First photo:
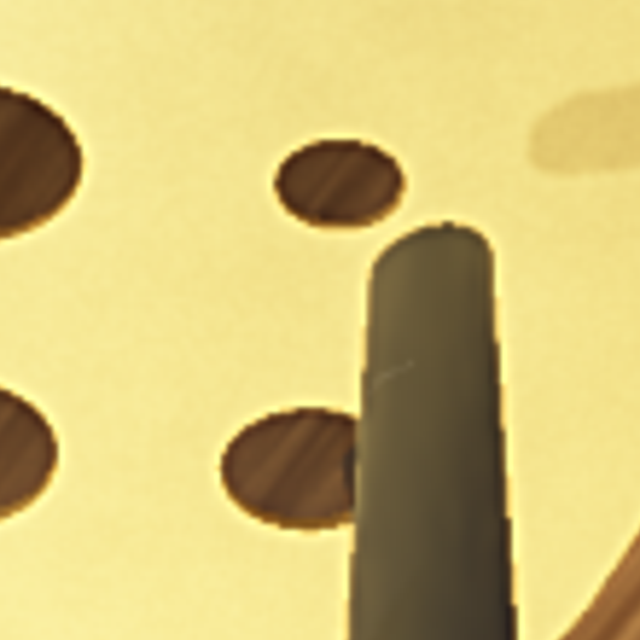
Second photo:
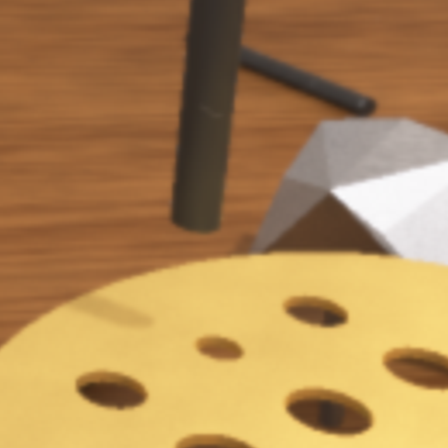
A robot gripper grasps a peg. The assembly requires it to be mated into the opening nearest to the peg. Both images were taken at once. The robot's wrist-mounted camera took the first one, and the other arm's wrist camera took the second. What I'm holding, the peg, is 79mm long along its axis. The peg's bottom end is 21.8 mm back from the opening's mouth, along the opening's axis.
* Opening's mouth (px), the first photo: (340, 185)
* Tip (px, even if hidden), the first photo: (430, 266)
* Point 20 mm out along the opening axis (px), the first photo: (368, 293)
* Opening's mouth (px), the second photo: (219, 348)
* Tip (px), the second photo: (194, 225)
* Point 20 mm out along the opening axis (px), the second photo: (221, 238)
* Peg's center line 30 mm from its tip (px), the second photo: (212, 52)
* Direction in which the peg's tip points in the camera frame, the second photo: [-0.16, 0.84, 0.53]
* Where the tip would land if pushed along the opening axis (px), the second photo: (192, 345)
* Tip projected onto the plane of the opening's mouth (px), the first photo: (392, 151)

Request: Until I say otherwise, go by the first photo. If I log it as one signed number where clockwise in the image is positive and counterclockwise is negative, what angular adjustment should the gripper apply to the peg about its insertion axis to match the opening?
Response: 31°

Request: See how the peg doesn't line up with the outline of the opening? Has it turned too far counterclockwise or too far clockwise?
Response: counterclockwise

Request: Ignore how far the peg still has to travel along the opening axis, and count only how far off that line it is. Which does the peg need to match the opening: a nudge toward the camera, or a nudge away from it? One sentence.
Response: It needs a nudge away from the camera.

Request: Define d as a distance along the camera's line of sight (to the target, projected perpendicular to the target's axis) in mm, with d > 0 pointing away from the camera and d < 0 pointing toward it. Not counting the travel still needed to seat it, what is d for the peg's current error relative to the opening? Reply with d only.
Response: -1.3

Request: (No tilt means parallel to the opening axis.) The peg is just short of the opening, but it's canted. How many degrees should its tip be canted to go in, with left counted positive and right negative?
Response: +7°

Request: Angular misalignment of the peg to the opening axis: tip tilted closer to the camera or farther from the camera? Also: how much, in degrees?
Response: Farther, 3 degrees

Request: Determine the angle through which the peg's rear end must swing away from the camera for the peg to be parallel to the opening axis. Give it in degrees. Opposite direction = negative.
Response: 3
